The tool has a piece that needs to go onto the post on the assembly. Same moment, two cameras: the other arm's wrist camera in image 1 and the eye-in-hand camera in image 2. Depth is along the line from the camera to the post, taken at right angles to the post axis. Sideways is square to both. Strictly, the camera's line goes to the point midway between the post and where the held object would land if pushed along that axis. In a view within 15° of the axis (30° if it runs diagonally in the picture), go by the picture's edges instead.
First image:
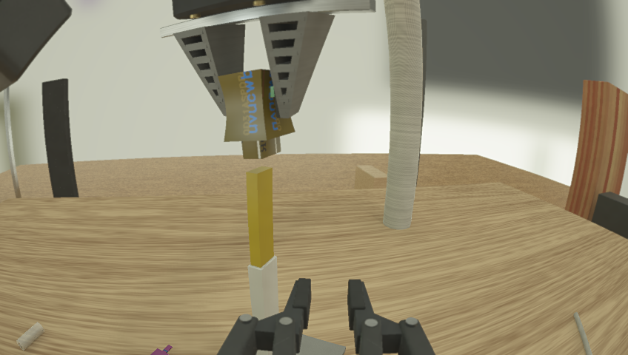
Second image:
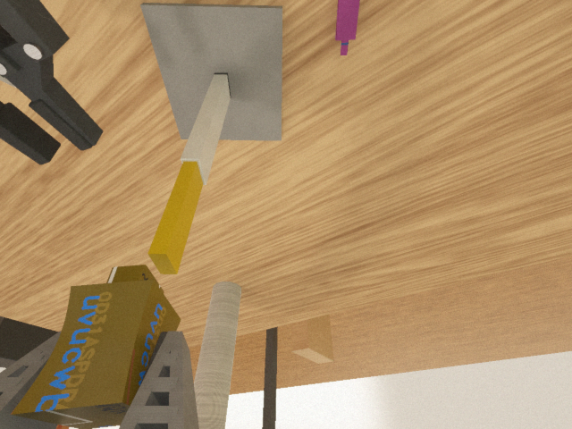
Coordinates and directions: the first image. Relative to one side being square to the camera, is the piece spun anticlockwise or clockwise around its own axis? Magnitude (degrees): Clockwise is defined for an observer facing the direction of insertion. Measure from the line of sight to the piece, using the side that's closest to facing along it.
clockwise, 32°

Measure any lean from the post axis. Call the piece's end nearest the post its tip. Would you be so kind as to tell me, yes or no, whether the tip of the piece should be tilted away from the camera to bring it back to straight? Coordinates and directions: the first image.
Yes

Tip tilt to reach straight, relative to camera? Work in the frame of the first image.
2° away from the camera.

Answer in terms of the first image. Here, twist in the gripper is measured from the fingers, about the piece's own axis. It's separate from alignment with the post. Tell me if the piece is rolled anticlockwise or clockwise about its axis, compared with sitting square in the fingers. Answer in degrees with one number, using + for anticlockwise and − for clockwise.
0

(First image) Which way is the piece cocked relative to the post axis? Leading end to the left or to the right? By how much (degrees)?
right, 5°

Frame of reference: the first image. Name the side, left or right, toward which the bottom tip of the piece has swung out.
right

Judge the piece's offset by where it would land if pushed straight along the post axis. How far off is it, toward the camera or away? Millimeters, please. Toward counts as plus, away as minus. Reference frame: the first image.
+5.8 mm

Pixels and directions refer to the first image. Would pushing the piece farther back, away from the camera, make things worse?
No

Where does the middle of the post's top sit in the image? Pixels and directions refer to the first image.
(259, 169)

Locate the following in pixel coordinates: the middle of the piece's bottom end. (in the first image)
(262, 155)

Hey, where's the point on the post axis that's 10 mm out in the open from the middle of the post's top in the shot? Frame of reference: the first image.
(259, 151)

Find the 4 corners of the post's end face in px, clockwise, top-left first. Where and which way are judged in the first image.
(245, 172), (261, 166), (272, 167), (257, 173)

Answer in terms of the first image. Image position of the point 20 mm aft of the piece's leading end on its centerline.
(259, 116)

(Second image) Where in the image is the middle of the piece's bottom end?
(140, 280)

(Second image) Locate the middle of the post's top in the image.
(163, 264)

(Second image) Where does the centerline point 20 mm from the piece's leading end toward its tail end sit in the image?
(123, 335)

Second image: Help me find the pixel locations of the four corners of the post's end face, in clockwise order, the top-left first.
(147, 253), (166, 253), (177, 274), (160, 274)

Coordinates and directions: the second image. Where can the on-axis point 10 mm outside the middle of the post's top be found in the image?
(155, 287)

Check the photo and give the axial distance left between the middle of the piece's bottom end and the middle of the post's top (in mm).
9.0 mm

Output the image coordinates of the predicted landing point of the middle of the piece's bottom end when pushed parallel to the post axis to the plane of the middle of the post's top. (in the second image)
(148, 259)

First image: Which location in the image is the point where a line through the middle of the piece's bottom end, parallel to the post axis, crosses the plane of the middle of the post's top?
(263, 172)

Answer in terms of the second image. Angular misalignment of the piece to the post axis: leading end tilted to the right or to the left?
left

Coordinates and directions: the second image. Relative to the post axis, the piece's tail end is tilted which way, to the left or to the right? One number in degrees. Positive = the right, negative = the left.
4
